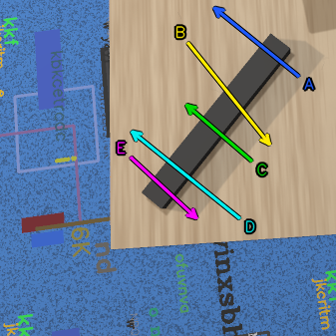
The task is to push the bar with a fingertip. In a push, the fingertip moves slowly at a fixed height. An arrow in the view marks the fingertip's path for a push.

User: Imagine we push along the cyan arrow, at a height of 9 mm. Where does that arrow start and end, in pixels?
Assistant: From [239, 218] to [132, 131]

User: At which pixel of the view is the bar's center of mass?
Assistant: [218, 120]

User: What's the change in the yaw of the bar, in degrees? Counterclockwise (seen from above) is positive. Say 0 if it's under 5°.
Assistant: -40
